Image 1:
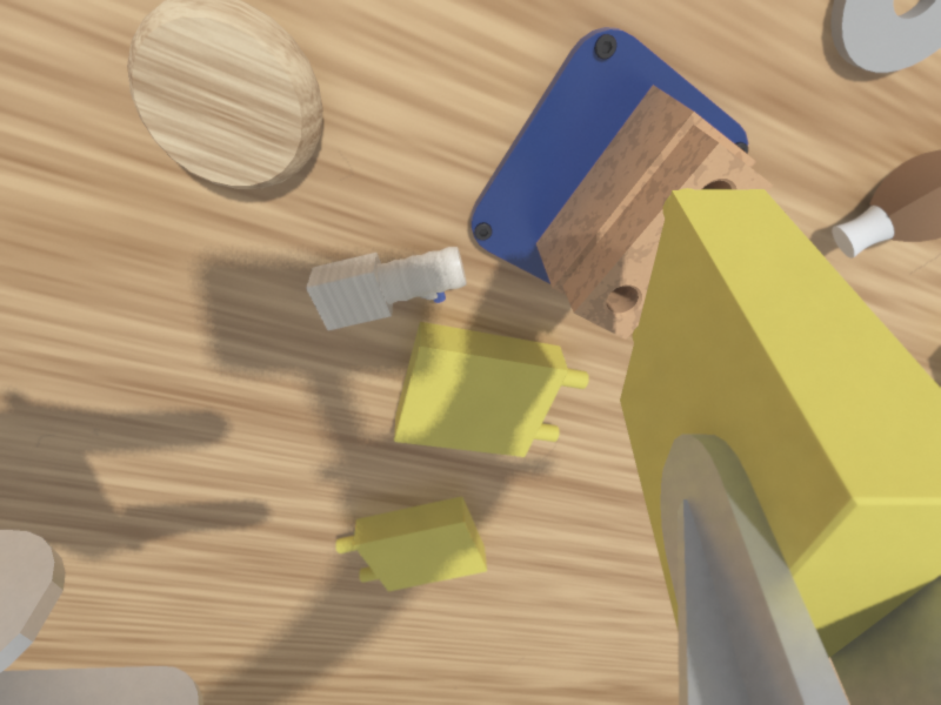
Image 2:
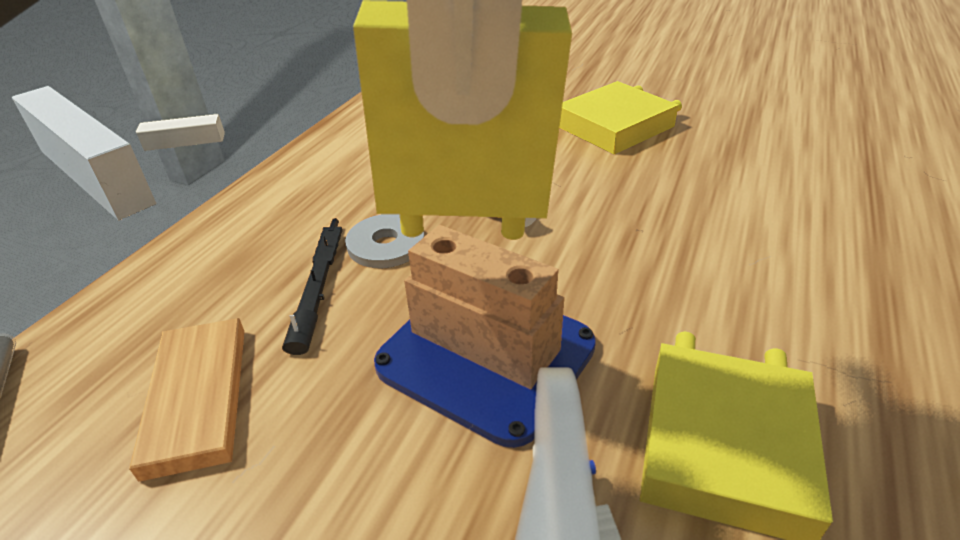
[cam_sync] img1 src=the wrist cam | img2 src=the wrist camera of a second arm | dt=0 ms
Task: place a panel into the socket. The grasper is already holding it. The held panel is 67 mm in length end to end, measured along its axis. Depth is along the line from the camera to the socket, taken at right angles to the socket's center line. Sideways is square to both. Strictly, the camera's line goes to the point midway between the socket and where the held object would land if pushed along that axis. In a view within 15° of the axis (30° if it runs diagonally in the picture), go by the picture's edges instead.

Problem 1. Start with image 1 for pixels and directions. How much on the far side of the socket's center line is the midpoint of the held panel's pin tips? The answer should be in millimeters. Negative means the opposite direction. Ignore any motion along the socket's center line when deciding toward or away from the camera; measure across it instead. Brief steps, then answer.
Image 1: tip at (662, 274), socket at (666, 253)
Image 2: tip at (462, 232), socket at (481, 259)
Let g be the gap along the axis, d the offset away from image 1's camera, and s the offset to the right in image 1
s ≈ -3.1 mm
In image 1 it looks 3.0 mm out along the axis: 0.61 g + 0.8 d + 0.02 s = 3.0
In image 2 it looks -5.4 mm across the axis (right is positive): 0.79 d - 0.62 s = -5.4
Solving: g = 17.2 mm, d = -9.3 mm
Answer: -9.3
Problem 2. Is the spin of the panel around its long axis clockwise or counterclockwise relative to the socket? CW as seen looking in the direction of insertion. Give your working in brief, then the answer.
Across its tip, its midline runs from (646, 274) to (679, 274)
Matched to the socket, that would run from (650, 267) to (674, 282)
So it's rolled about 33° counterclockwise
Answer: counterclockwise
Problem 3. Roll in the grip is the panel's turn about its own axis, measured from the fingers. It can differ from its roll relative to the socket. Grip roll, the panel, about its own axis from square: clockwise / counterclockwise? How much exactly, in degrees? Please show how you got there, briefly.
Across its tip, its midline runs from (646, 274) to (679, 274)
Square in the fingers, that would run from (646, 274) to (679, 274)
So it's rolled about 0°
Answer: 0°
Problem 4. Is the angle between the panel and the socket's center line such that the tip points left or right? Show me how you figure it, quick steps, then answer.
Tip at (662, 274)
50 mm back along its center line: (756, 488)
If it were straight, that would be at (803, 473)
The difference has a component of 46.9 px left
At about 8.15 px/mm, that's 46.9 / 8.15 = 5.8 mm
Its back end leans asin(5.8 / 50) = 7° that way, so its tip points right
Answer: right
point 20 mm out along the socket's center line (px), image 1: (701, 300)
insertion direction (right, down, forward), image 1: [-0.09, -0.63, 0.77]
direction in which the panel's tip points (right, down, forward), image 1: [0.01, -0.68, 0.74]
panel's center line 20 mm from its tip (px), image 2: (462, 179)
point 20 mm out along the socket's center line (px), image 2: (479, 209)
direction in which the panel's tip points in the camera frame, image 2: [-0.03, 0.70, 0.71]
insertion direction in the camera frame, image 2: [0.03, 0.77, 0.64]
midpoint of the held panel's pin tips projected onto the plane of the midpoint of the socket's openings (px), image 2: (465, 275)
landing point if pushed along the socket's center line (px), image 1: (635, 235)
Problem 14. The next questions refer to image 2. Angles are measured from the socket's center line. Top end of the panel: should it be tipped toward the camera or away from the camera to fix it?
away
